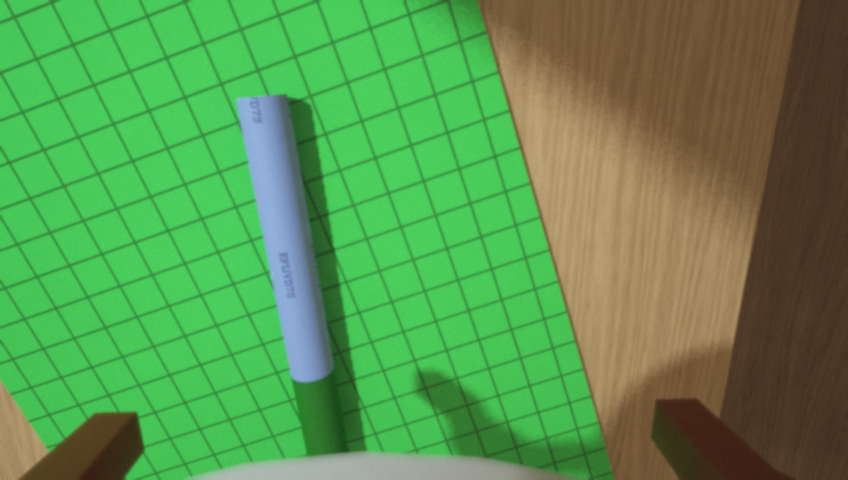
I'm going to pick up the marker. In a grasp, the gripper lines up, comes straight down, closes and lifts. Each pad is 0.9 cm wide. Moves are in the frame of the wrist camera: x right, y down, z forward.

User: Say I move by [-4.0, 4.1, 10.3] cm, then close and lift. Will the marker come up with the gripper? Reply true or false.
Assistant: true

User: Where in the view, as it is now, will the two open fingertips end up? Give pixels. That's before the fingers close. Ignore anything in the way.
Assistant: [184, 436] and [437, 430]
